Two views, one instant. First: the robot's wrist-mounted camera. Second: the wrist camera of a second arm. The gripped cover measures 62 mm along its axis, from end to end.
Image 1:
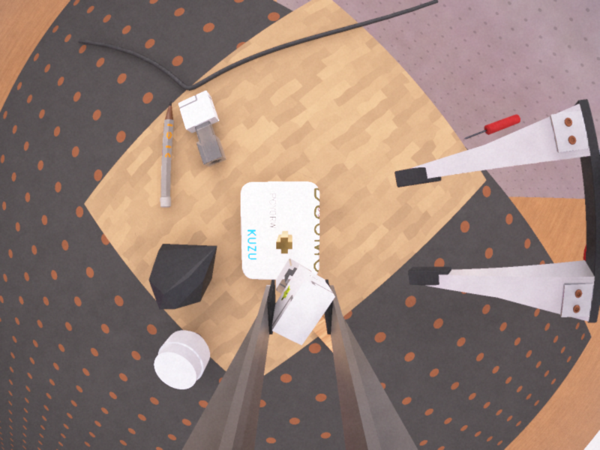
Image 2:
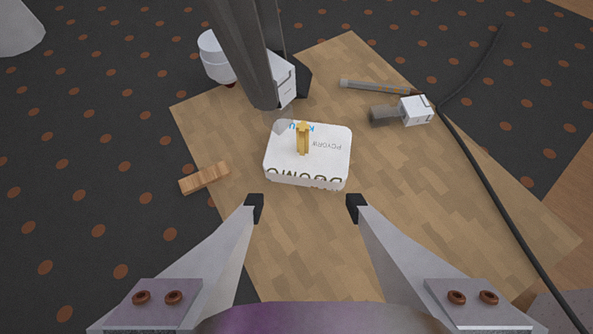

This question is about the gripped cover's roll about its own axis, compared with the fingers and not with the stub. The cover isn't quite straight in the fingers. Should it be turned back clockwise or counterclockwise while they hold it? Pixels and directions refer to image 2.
It should be turned back counterclockwise, 31.6 degrees.
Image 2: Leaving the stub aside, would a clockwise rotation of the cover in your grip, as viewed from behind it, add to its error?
Yes
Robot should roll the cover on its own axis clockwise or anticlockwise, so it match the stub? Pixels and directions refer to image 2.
anticlockwise
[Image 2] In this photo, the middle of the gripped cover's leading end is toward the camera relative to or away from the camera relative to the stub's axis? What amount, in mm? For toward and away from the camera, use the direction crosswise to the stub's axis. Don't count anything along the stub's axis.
toward, 1.6 mm
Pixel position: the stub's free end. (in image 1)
[284, 245]
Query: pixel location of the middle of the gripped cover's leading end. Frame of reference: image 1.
[293, 275]
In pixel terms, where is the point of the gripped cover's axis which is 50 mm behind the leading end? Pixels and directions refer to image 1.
[300, 304]
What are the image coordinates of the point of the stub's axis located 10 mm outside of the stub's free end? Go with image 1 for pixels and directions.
[283, 248]
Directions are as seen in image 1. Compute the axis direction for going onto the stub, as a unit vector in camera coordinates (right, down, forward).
[-0.03, -0.09, 1.00]
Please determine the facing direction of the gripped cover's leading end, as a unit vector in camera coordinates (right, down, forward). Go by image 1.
[-0.09, -0.09, 0.99]
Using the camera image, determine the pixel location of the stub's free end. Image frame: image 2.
[302, 125]
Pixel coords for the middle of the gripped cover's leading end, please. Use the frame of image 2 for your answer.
[278, 122]
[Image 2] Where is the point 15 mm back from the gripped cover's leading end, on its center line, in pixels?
[276, 111]
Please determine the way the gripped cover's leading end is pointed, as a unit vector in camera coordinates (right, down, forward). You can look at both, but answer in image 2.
[0.03, 0.44, 0.90]
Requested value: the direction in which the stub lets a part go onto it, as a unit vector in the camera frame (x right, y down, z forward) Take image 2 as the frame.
[0.02, 0.49, 0.87]
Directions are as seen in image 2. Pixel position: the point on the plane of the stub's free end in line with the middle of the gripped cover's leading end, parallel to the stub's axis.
[279, 128]
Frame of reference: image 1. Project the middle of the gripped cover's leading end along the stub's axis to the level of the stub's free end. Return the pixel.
[293, 272]
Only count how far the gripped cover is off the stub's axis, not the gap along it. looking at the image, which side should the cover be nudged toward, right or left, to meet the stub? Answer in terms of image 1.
left
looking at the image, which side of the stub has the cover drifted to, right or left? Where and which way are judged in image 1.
right
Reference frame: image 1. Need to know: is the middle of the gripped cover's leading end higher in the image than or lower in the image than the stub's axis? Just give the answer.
lower
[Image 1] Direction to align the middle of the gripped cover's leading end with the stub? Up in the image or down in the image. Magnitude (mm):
up, 18.3 mm
